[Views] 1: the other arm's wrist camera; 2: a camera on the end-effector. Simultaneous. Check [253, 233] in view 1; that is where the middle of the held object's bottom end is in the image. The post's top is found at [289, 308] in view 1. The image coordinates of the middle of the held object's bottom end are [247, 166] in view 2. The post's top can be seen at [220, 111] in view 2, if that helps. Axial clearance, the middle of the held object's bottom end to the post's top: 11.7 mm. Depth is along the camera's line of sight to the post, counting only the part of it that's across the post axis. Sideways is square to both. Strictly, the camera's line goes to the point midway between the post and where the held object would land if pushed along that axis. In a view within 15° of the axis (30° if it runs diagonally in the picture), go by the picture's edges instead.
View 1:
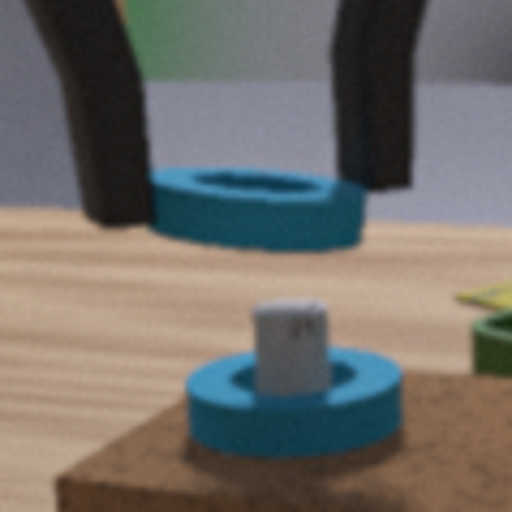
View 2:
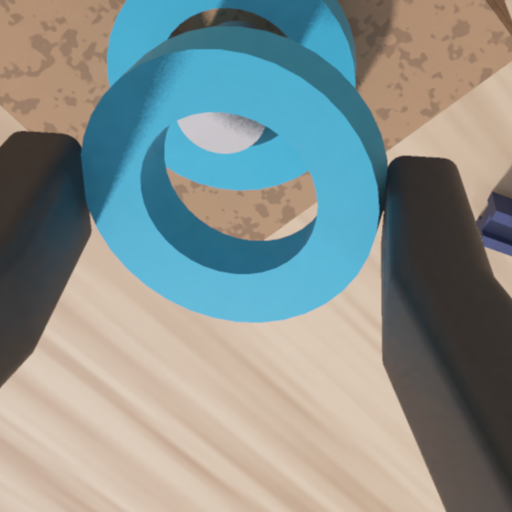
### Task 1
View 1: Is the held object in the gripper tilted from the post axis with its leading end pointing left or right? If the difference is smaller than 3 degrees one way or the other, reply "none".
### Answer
Left

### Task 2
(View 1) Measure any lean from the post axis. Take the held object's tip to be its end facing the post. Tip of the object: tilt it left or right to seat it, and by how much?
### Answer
Right by 8°

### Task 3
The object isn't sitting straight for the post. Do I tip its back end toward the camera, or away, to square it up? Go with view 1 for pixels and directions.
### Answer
Toward

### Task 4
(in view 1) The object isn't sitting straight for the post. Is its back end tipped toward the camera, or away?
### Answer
Away

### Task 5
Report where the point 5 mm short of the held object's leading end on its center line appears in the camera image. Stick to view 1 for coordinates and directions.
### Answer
[255, 200]

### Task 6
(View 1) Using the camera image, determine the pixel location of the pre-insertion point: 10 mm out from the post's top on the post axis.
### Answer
[286, 242]

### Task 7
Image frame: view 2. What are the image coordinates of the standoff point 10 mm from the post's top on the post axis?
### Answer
[208, 145]

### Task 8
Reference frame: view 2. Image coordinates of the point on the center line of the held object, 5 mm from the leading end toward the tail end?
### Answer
[235, 186]

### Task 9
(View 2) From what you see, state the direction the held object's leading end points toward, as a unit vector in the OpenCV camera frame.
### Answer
[0.12, -0.53, 0.84]

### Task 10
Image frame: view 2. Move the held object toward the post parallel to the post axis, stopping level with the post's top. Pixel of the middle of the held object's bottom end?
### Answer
[258, 125]

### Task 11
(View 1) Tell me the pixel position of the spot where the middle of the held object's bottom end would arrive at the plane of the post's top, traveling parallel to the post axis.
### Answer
[257, 310]

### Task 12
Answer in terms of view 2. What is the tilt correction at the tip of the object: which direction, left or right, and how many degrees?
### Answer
Left, 8°

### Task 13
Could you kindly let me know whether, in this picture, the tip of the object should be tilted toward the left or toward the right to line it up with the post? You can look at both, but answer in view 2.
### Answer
The tip should be tilted toward the left.
